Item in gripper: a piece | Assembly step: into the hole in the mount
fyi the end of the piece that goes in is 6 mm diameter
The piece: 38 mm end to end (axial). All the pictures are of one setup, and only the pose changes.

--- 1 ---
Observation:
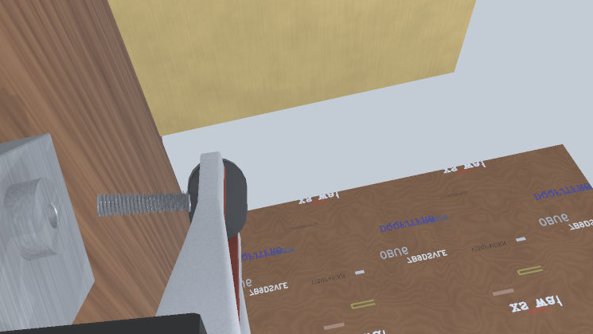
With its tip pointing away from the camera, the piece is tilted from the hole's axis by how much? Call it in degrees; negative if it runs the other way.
-8
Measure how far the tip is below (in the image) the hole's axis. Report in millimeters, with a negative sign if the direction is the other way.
-0.1
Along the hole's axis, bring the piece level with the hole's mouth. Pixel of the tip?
(53, 215)
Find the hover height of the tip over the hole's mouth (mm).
11.9

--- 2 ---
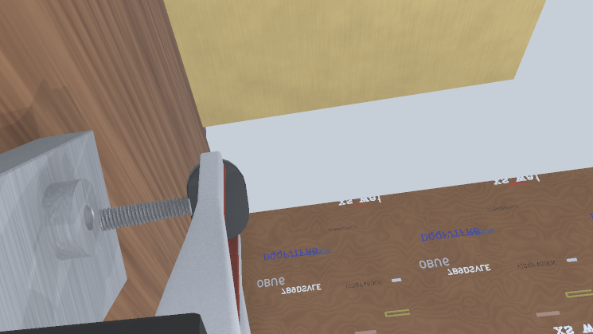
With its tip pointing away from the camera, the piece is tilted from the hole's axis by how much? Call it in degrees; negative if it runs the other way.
-11
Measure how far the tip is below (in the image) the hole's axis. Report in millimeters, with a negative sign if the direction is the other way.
1.1
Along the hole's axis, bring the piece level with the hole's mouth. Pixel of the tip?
(91, 221)
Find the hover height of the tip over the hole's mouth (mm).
2.6

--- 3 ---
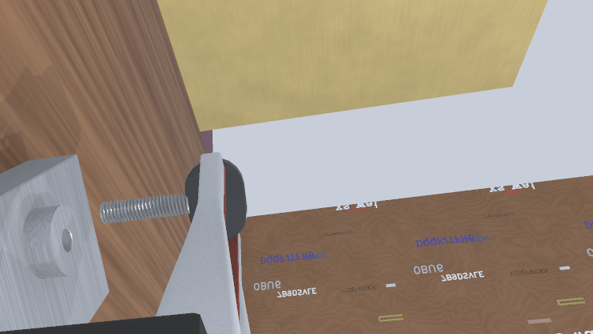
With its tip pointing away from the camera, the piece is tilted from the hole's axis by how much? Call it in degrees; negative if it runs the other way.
-3
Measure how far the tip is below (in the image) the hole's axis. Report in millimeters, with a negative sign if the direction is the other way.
-6.1
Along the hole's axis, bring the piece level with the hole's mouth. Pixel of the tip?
(55, 219)
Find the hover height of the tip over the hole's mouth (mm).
13.3

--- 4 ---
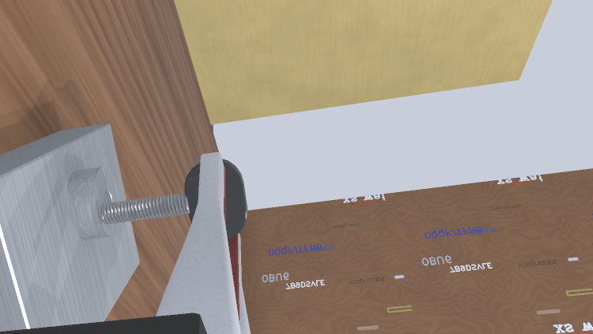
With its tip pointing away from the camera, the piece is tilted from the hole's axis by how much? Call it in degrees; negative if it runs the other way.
0
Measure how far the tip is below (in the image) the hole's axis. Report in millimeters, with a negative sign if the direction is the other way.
3.2
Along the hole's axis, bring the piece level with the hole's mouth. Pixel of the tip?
(101, 214)
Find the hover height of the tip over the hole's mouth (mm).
1.0

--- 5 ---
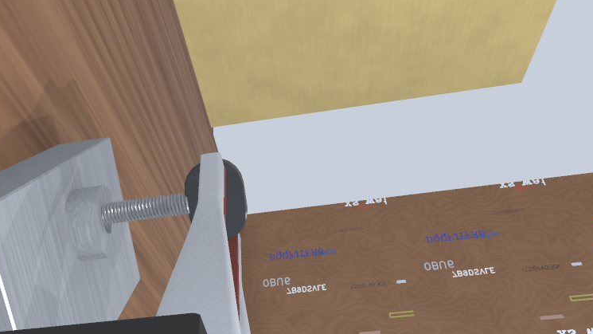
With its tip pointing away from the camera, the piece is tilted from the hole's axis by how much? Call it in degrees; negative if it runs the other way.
0
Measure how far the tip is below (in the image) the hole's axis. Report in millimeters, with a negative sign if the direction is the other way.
-2.1
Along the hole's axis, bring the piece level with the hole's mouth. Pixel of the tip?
(104, 213)
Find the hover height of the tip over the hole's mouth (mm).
0.2

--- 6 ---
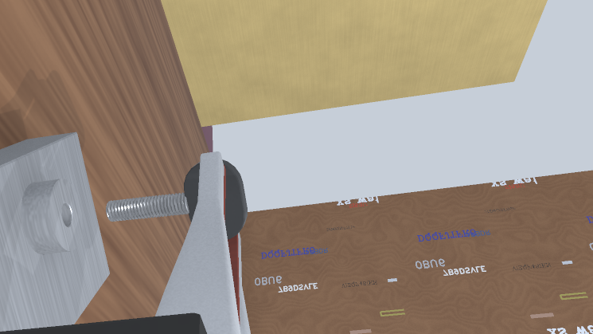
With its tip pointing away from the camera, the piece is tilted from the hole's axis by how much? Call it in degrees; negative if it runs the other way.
8
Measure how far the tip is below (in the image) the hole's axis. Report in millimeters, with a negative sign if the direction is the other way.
0.5
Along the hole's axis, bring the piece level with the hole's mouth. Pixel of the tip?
(72, 216)
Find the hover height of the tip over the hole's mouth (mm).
11.0

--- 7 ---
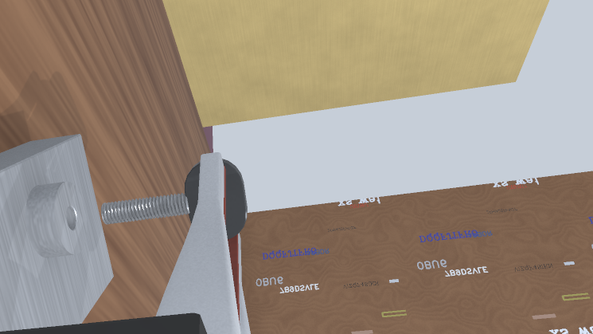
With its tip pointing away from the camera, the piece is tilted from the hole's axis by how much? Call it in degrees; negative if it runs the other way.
0
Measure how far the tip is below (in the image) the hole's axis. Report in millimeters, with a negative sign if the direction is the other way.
0.0
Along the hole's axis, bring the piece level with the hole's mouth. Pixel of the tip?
(71, 217)
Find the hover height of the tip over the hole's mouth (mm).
9.3

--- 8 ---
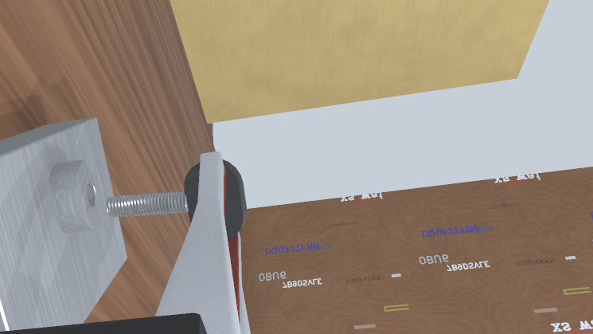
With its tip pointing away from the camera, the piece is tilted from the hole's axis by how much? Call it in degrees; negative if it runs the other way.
9
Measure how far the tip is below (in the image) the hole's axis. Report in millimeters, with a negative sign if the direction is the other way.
4.0
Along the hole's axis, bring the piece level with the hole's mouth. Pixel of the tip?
(94, 209)
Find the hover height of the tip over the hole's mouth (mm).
4.9
